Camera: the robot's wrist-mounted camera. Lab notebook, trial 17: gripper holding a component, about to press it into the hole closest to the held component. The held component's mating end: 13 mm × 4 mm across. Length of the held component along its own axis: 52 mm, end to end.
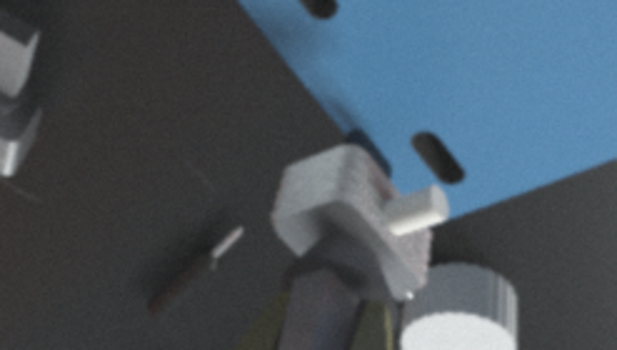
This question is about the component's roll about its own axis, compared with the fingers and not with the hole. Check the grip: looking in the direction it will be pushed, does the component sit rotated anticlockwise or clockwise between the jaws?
It sits rotated anticlockwise between the jaws.

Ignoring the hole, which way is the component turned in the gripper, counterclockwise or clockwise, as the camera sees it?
It's turned counterclockwise in the gripper.

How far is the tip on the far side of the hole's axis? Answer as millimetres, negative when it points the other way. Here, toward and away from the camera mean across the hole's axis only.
-2.0

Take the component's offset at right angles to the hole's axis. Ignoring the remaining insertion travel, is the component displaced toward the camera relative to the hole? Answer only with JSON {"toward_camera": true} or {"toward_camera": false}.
{"toward_camera": true}

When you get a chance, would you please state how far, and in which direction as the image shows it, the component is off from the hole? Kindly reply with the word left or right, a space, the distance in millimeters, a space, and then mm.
left 13.2 mm

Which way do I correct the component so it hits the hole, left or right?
right

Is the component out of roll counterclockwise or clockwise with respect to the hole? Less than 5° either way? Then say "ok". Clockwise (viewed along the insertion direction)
ok

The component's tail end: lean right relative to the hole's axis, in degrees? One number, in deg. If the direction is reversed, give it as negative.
0
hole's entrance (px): [438, 158]
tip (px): [370, 151]
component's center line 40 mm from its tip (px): [336, 323]
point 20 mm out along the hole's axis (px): [429, 235]
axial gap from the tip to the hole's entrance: 3.5 mm
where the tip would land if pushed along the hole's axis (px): [372, 139]
